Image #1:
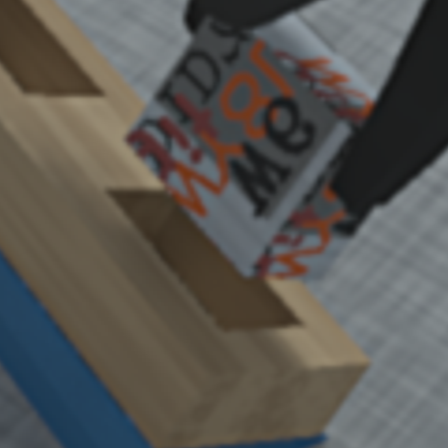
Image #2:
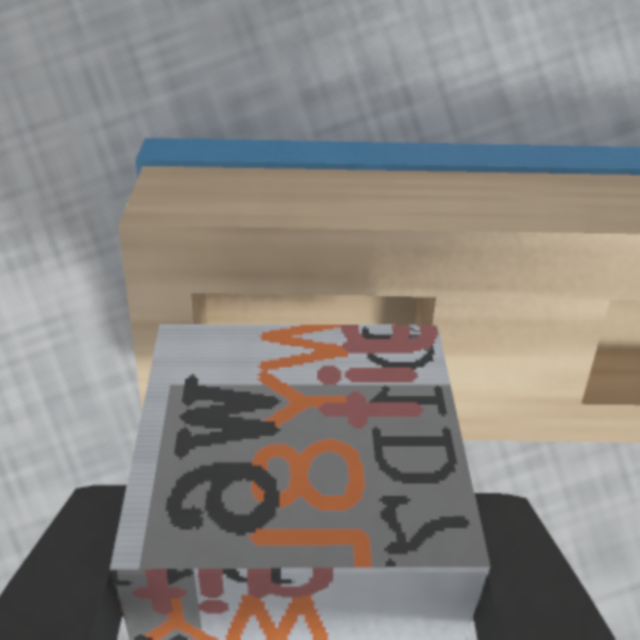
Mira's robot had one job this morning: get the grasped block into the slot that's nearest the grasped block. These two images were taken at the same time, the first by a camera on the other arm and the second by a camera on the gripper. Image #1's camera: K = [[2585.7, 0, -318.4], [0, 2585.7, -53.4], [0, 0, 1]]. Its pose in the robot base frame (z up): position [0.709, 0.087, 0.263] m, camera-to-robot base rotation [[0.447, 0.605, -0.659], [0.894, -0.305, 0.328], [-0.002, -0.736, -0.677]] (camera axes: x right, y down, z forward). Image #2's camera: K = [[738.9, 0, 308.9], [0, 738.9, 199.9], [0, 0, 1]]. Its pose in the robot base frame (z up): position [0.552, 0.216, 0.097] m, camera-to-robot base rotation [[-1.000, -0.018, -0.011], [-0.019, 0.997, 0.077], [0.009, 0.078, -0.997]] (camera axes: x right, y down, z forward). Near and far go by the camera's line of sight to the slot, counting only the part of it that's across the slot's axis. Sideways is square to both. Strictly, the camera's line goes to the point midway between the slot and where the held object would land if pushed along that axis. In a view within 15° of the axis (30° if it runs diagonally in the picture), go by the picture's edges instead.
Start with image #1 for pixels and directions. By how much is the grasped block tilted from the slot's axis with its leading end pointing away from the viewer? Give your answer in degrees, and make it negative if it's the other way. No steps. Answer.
-5.7
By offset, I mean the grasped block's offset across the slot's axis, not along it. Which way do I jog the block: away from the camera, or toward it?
away
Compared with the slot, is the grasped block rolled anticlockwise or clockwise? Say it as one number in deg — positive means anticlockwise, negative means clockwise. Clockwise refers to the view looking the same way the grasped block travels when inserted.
0.0
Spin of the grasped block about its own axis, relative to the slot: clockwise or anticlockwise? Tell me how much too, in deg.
0.0°
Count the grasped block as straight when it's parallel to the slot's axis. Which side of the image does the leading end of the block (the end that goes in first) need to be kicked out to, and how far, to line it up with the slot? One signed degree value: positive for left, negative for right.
-2.4°
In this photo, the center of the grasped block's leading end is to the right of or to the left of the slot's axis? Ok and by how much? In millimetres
1 mm left
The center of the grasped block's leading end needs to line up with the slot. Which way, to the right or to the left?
right
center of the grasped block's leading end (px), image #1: [219, 211]
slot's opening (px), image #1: [203, 256]
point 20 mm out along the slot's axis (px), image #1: [283, 134]
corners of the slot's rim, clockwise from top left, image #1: [103, 189], [186, 187], [306, 326], [222, 331]
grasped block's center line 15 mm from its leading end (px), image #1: [288, 115]
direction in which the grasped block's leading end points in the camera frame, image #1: [-0.46, 0.80, 0.39]
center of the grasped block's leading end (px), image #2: [298, 376]
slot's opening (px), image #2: [312, 350]
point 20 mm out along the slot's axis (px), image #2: [313, 508]
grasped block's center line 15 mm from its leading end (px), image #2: [299, 525]
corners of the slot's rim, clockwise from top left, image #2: [191, 292], [436, 296], [422, 402], [198, 398]
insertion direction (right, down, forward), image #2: [0.00, -0.50, 0.86]
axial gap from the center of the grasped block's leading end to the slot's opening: 9 mm
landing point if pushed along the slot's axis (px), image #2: [299, 316]
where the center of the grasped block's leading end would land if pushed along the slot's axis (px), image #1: [184, 266]
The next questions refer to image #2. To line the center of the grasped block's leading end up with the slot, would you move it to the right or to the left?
right
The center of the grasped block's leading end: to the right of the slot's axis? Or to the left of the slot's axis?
left
